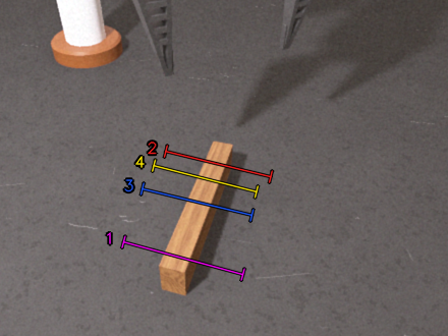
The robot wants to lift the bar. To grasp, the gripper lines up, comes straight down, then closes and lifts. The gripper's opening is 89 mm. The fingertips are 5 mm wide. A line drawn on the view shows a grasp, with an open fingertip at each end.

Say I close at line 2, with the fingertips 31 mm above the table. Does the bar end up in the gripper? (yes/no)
no
